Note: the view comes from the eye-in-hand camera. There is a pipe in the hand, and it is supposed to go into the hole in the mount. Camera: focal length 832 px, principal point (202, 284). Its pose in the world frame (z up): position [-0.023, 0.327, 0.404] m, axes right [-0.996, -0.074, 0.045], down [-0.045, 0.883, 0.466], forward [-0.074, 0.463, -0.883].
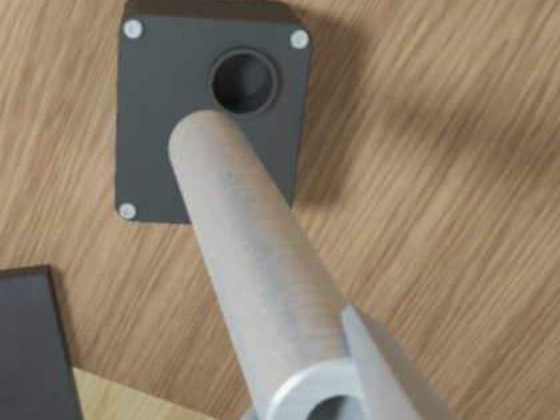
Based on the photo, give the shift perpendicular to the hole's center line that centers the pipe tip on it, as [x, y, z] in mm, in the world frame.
[-17.2, 0.1, 0.0]

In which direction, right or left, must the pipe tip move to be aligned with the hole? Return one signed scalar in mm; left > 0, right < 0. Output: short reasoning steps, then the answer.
Tip at (206, 147), hole at (242, 84)
Gap along the axis ≈ 76.4 mm
Pushed straight in, it lands at (196, 81)
Its miss has a component of 46.2 px left
Scale that way ≈ 2.7 px/mm
Offset = 46.2 / 2.7 = 17.1 mm
Answer: -17.1

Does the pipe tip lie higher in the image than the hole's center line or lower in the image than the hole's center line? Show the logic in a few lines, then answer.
Tip at (206, 147), hole at (242, 84)
Gap along the axis ≈ 76.4 mm
Pushed straight in, it lands at (196, 81)
Its miss has a component of 3.6 px up in the image
Scale that way ≈ 2.69 px/mm
Offset = 3.6 / 2.69 = 1.3 mm
Answer: Higher

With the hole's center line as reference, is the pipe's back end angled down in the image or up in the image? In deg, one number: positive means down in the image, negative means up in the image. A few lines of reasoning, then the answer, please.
Tip at (206, 147)
50 mm back along its center line: (238, 214)
If it were straight, that would be at (217, 216)
The difference has a component of 0.7 px up in the image
At about 3.92 px/mm, that's 0.7 / 3.92 = 0.2 mm
Its back end leans asin(0.2 / 50) = 0° that way
Answer: 0

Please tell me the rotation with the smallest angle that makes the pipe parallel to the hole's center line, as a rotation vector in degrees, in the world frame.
[-1, 6, 0]

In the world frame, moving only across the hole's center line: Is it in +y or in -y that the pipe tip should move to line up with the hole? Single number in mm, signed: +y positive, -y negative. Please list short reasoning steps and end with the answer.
Move right ≈ 17.1 mm, along [-1.00, -0.07, 0.00]
Move down in the image ≈ 1.3 mm, along [-0.07, 1.00, 0.00]
y: 17.1 × -0.07 + 1.3 × 1.0 = 0.1 mm
Answer: 0.1

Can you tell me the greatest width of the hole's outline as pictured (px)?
62 px

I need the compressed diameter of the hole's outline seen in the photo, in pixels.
59 px

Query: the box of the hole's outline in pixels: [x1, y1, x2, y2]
[212, 53, 273, 114]

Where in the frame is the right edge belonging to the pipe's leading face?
(243, 145)

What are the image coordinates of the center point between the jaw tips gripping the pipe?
(310, 369)

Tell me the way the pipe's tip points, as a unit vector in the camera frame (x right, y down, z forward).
[-0.15, -0.46, 0.88]

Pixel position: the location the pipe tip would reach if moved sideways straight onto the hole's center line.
(265, 151)
